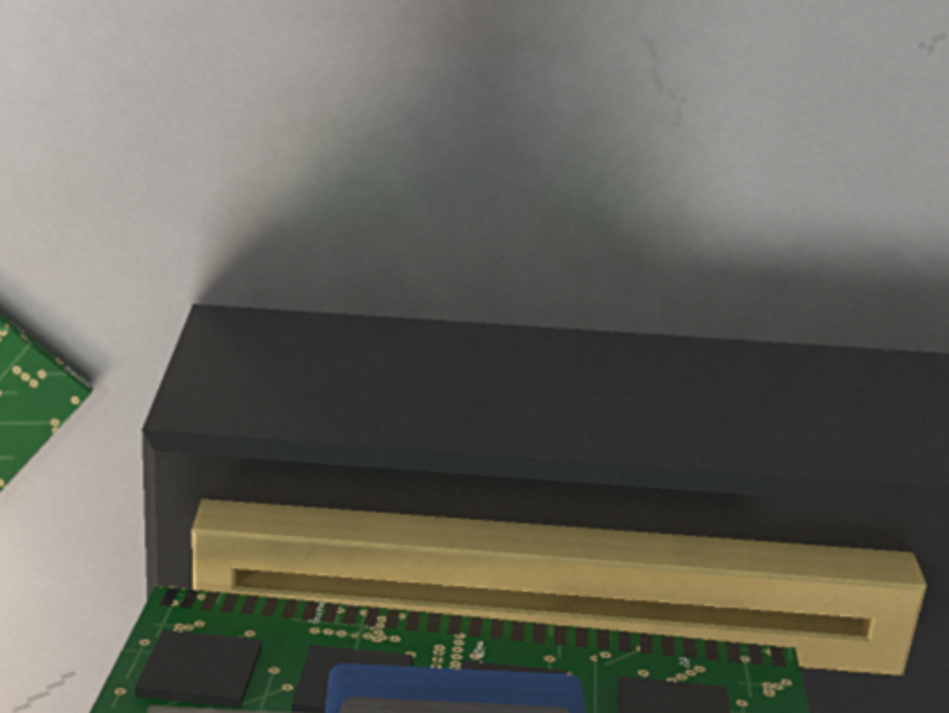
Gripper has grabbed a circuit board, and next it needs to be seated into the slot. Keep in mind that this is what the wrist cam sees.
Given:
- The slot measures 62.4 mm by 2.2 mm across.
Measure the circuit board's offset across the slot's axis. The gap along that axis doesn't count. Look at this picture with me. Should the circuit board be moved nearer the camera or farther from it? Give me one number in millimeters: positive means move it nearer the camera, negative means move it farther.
-0.7 mm
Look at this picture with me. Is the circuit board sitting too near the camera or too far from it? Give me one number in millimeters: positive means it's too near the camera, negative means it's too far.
+0.7 mm
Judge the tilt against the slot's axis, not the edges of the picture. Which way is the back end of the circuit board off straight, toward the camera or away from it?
Toward the camera, by 5°.
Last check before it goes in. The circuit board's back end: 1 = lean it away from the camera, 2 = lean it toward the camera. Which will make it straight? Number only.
1
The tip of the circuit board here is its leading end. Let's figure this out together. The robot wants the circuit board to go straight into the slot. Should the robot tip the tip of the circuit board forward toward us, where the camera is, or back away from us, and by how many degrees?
Forward toward us, 5 degrees.
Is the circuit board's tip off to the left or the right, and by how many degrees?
The right, 3°
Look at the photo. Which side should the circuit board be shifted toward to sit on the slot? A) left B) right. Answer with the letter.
B
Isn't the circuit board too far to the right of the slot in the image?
No
